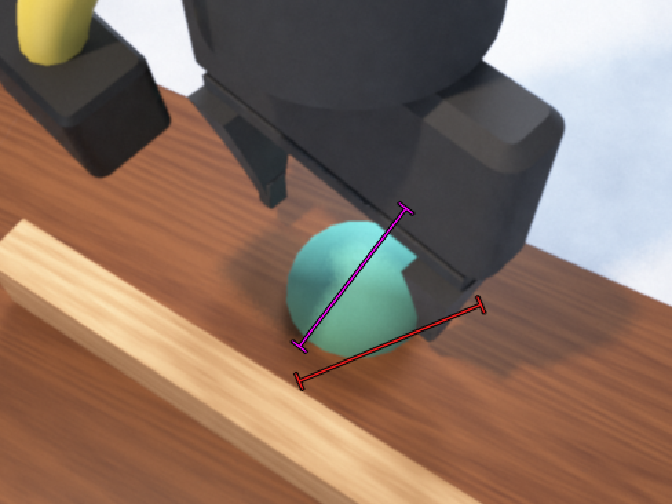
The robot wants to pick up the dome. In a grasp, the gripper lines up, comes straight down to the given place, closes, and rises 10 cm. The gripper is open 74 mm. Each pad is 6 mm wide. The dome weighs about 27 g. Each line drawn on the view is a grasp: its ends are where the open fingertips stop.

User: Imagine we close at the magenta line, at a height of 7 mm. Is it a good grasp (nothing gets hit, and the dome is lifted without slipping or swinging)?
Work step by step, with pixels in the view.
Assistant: Open fingertips: [299, 346] and [406, 208]
Way in: clear.
The fingers overlap it by 20 mm from their tips.
Width at the pads: 52 mm
Once gripped, the pads press on it about 15° from head-on.
Weight: about 27 g
Center of mass: [358, 279], 3 mm horizontally from the middle of where it's gripped
The pads can hold that.
Answer: Yes.
